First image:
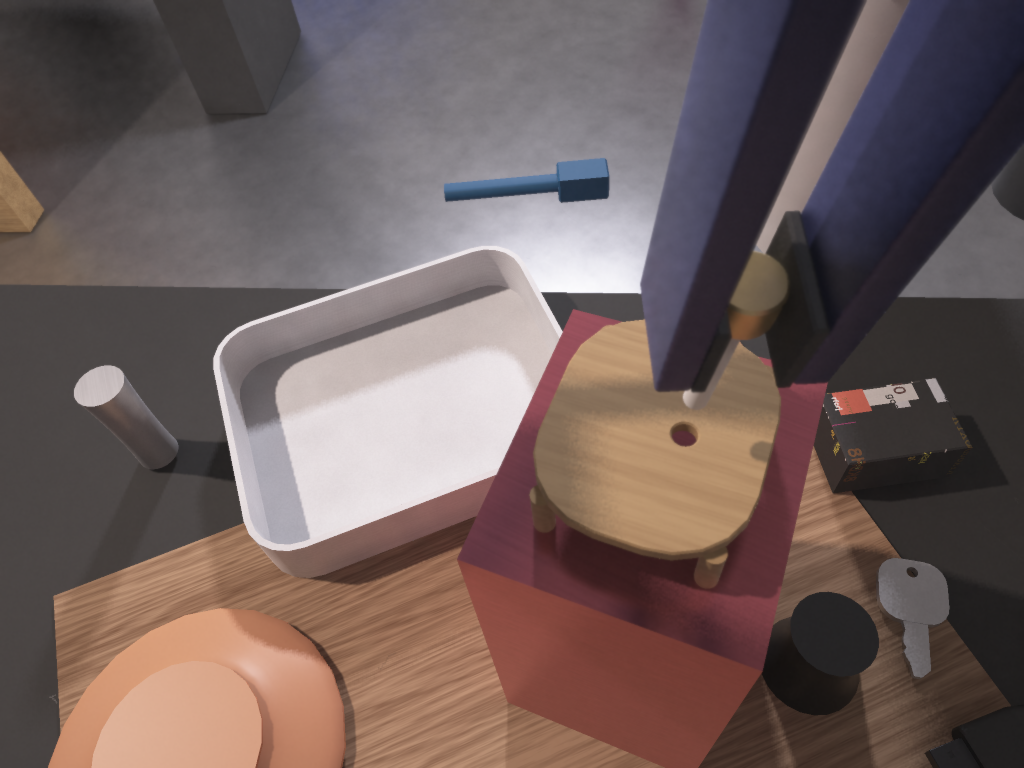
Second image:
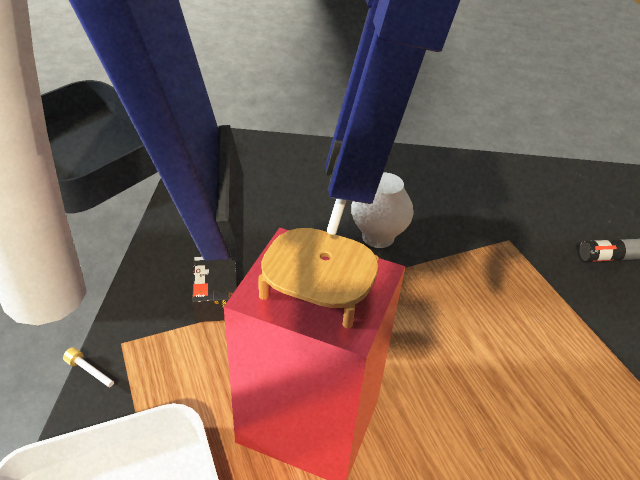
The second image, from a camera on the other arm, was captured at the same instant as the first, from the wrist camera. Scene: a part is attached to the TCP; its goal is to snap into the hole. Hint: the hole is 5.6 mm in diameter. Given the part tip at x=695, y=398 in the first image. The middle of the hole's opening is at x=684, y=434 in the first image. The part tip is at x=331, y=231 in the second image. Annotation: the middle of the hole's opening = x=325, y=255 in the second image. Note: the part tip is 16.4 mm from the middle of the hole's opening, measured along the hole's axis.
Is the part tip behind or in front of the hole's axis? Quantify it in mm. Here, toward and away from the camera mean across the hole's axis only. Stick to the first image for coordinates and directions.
in front, 1.8 mm
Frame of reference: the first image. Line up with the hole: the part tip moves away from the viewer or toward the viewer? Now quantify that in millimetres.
away, 1.8 mm
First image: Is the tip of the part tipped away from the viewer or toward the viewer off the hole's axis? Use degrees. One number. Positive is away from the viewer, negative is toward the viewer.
+8.9
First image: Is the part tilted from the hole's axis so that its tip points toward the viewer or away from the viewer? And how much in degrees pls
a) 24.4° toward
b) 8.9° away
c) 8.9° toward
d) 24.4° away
b
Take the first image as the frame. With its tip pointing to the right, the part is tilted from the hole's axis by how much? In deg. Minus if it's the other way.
-6.1
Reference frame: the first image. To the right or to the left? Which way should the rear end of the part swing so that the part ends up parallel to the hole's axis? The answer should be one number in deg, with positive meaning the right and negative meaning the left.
-6.1
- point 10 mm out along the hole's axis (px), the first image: x=689, y=408
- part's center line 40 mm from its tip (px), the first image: x=748, y=287
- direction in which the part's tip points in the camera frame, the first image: [0.02, 0.42, 0.91]
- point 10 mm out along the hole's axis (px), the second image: x=326, y=241
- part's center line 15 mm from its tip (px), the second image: x=339, y=206
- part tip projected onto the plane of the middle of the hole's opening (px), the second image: x=329, y=255
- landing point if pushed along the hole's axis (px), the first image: x=686, y=442
